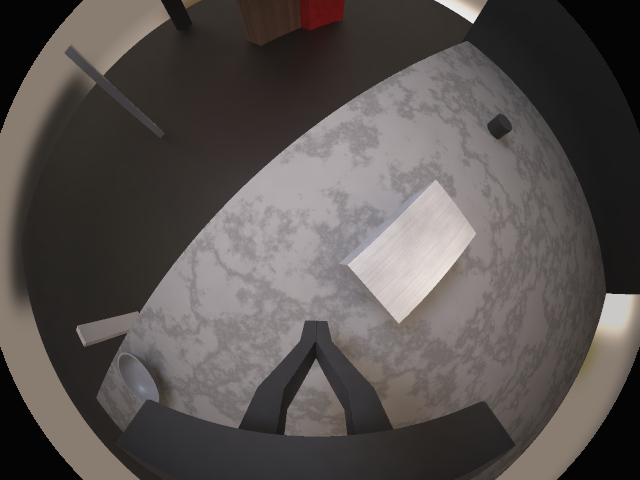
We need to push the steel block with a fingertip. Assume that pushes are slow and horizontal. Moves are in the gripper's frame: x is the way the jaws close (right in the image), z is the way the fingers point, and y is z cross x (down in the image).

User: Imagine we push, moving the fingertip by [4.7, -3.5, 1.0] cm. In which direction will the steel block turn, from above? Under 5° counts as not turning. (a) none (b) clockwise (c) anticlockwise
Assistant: a

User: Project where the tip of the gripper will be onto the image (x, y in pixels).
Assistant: [378, 281]

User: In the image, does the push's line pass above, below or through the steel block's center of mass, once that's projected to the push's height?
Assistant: Through it

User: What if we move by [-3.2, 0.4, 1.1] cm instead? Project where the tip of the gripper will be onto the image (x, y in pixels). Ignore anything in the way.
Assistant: [277, 324]

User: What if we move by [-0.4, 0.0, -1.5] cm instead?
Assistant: [310, 341]
